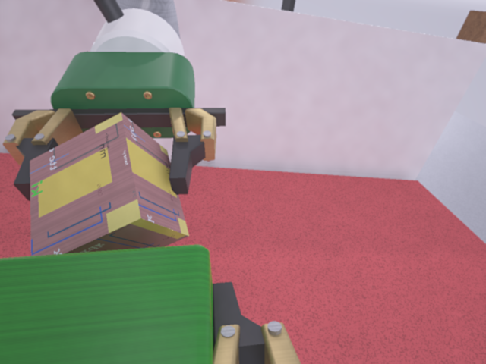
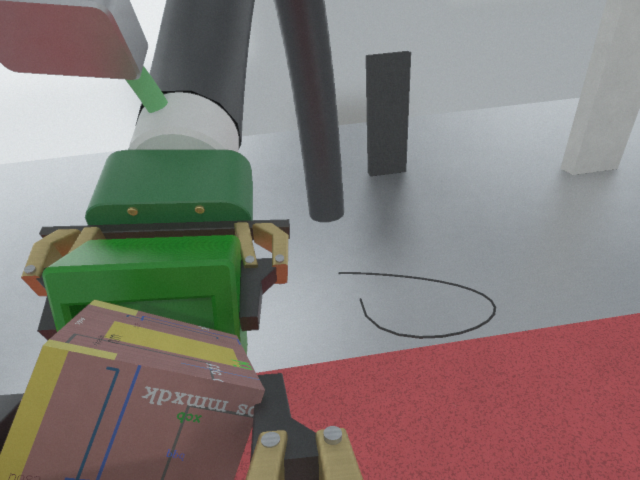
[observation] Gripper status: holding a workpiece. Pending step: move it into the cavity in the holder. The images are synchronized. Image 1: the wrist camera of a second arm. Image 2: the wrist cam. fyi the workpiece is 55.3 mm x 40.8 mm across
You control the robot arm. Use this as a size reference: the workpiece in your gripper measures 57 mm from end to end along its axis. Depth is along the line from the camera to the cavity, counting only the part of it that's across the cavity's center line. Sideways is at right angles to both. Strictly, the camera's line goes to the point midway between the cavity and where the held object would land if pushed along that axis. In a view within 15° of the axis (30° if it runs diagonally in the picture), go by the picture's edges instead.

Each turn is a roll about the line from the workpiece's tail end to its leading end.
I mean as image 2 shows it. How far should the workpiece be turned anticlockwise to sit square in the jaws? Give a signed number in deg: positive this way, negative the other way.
22.2
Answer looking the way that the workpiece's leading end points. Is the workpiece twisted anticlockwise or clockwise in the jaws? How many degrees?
clockwise, 22.2°
